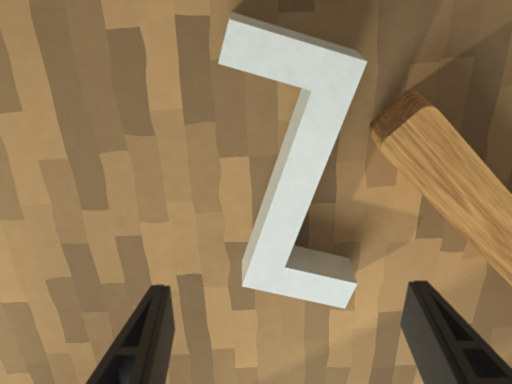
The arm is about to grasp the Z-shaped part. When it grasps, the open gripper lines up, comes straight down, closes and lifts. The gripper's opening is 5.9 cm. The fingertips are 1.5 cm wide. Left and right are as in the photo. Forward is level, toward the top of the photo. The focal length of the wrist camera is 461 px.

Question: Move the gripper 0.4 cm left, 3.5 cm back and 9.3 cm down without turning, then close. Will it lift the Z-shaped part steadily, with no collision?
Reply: Yes
